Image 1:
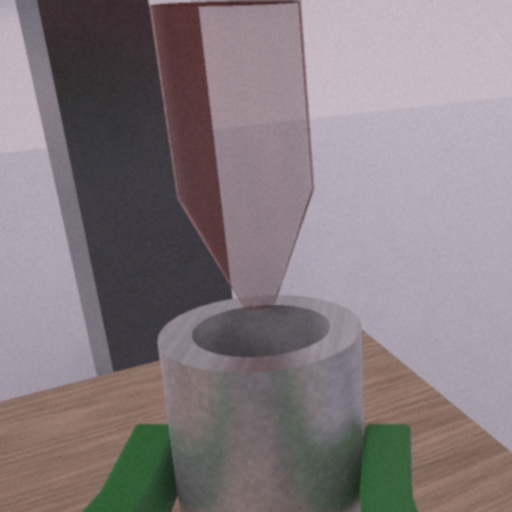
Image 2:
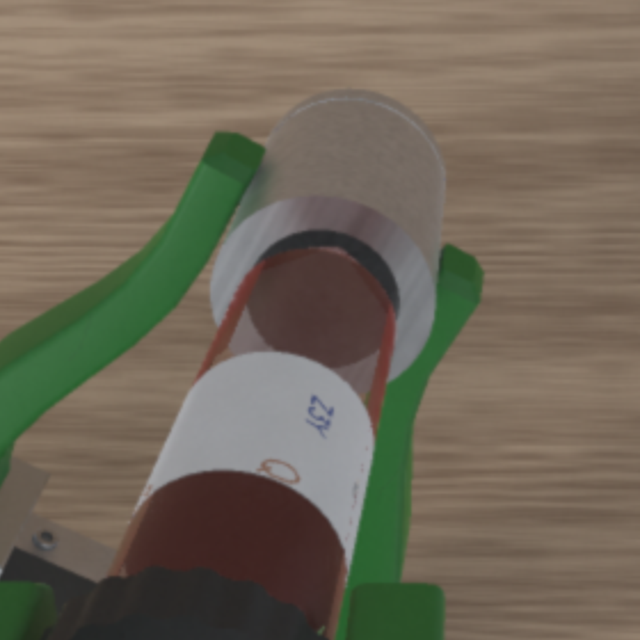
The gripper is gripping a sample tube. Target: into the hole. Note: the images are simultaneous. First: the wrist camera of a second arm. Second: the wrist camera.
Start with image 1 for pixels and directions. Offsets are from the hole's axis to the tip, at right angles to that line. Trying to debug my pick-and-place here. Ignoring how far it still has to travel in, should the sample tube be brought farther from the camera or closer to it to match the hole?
Closer

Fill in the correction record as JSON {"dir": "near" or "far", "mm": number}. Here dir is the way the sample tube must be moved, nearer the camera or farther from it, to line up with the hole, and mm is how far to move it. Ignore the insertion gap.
{"dir": "near", "mm": 6.5}

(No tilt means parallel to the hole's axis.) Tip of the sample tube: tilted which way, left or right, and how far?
2° to the right

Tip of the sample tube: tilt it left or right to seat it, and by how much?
Left by 2°
